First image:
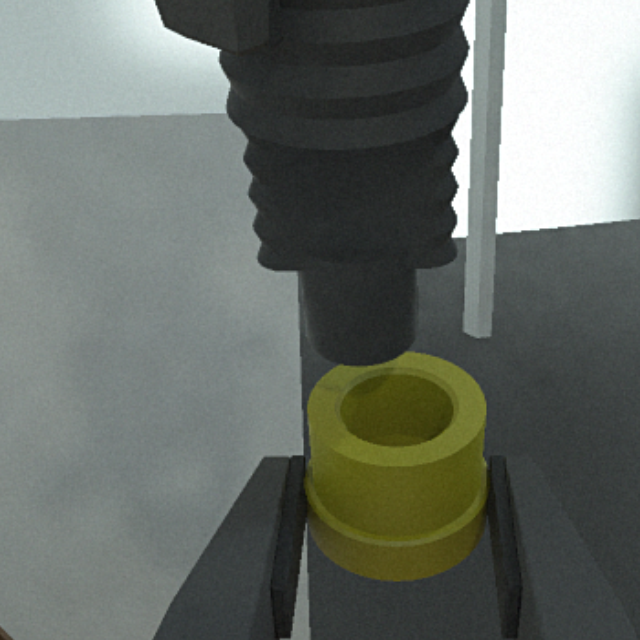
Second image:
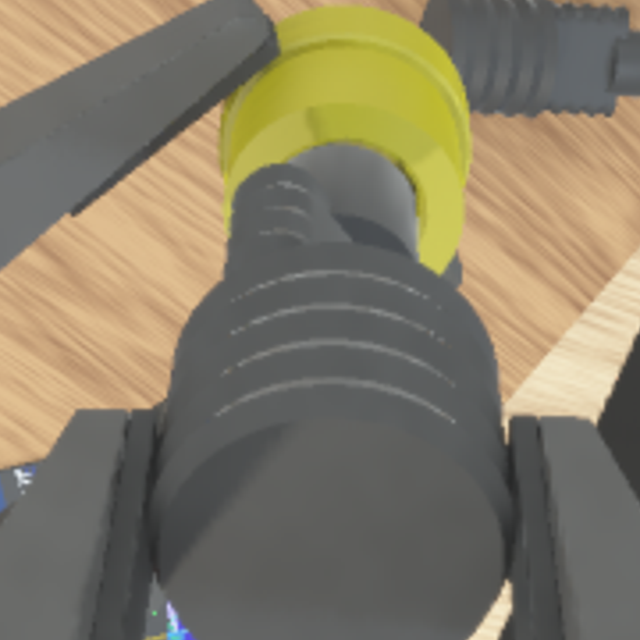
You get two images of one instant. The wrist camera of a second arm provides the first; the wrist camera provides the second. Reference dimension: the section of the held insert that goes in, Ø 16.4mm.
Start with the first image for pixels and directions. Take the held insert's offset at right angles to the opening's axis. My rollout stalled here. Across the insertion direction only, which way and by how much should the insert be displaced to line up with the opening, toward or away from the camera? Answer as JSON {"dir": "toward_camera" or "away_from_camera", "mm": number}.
{"dir": "toward_camera", "mm": 3.6}
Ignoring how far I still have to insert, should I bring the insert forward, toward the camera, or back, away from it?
I should bring it forward.
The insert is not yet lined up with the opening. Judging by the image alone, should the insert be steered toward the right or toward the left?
Toward the right
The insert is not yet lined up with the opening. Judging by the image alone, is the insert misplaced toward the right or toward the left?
Toward the left
